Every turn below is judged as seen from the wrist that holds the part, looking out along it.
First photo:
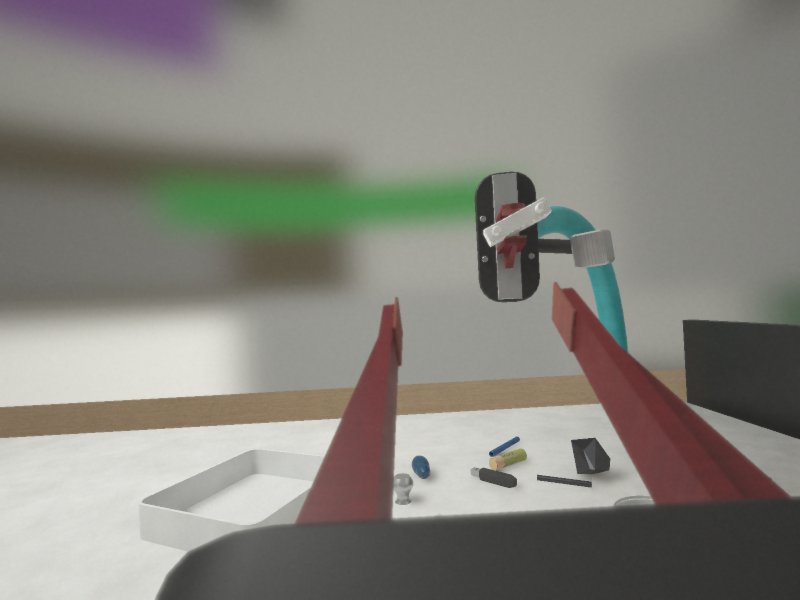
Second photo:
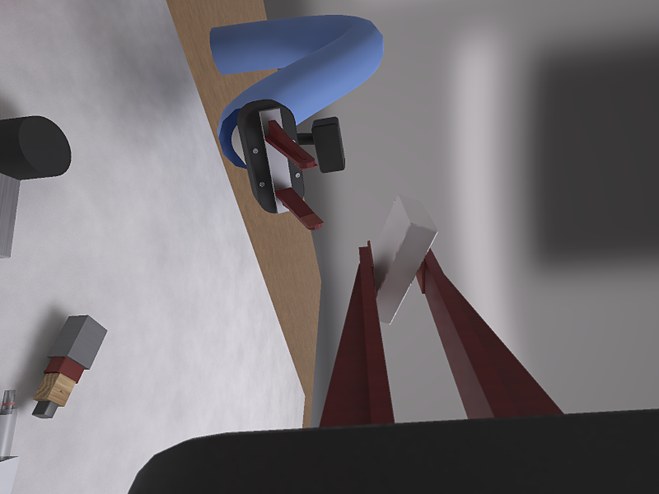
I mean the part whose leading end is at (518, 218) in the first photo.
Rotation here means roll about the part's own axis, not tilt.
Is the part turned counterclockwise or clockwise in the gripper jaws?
clockwise
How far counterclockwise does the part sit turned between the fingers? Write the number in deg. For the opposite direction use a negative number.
-25
